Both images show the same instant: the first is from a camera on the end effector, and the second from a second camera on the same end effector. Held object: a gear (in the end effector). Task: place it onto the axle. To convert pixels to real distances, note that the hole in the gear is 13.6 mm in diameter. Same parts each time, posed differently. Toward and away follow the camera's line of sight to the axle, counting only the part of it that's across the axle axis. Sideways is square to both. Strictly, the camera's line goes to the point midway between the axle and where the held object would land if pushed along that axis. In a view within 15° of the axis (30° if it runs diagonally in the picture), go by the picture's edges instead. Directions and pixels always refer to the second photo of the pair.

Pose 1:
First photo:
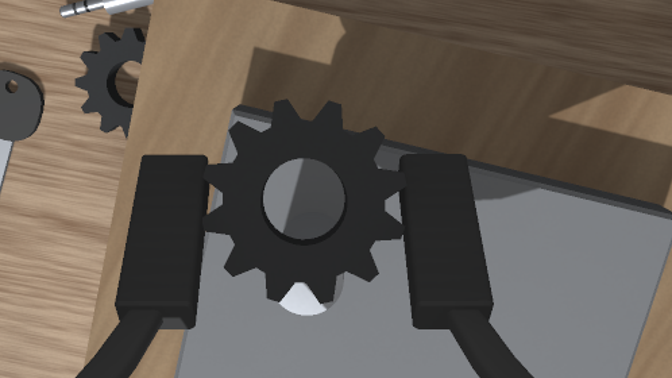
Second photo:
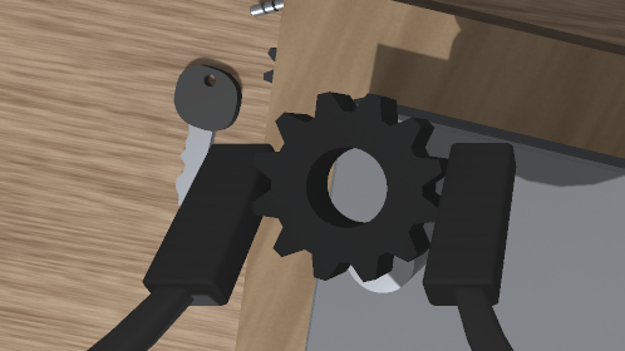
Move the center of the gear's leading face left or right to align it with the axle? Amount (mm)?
right, 0.2 mm
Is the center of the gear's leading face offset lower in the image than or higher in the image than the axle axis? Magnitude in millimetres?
higher, 15.3 mm
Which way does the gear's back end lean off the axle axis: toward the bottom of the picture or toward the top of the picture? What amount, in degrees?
up, 8°
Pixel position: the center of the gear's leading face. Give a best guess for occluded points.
(365, 184)

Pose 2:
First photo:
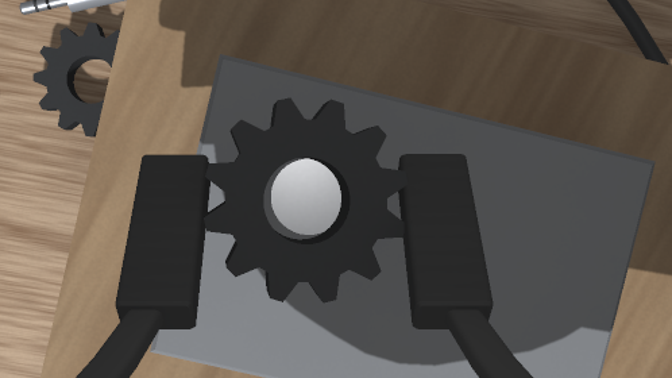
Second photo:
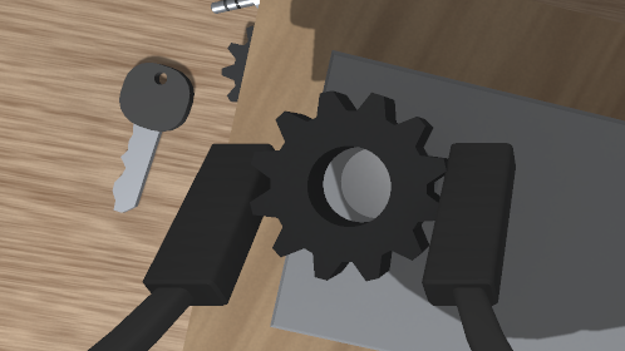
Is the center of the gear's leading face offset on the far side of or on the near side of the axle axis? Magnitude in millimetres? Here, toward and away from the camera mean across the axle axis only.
far side, 1.6 mm
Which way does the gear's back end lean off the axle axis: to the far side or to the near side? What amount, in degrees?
near side, 3°
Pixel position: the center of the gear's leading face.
(362, 184)

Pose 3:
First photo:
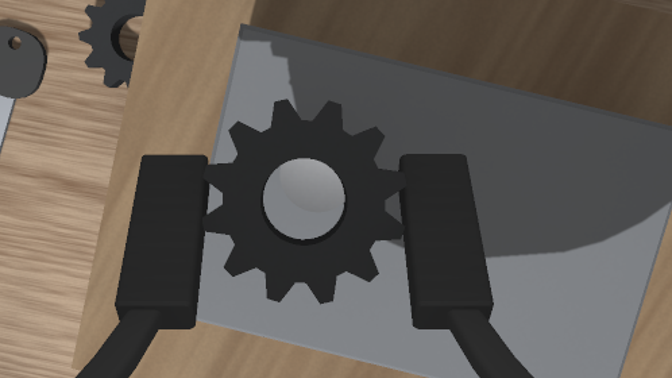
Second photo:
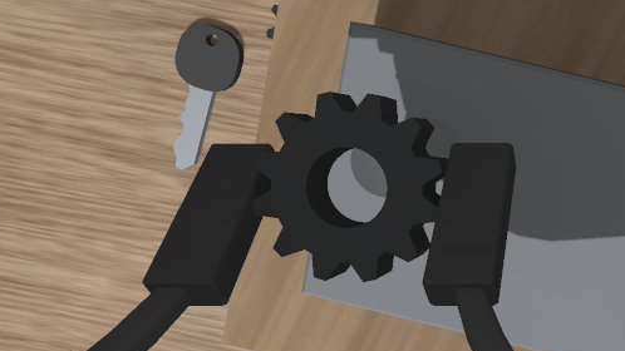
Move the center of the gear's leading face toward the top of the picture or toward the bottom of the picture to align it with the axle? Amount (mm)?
up, 2.7 mm
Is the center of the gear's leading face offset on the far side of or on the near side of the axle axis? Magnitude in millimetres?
far side, 3.2 mm
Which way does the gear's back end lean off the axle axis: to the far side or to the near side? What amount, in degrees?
near side, 4°
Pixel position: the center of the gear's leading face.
(365, 184)

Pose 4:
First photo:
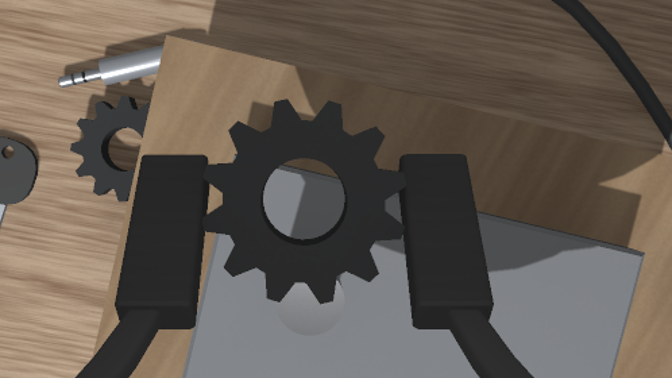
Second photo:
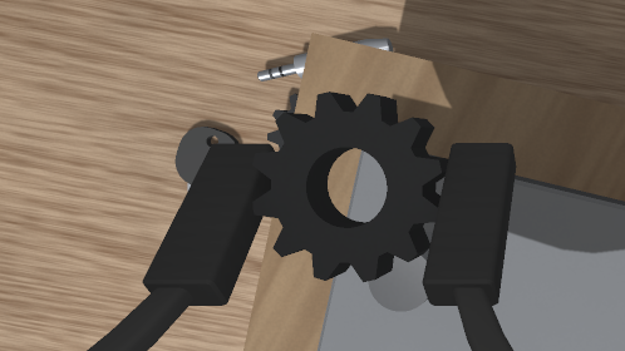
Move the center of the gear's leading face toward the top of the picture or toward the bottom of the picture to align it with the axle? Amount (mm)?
down, 19.3 mm
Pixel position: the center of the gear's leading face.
(365, 184)
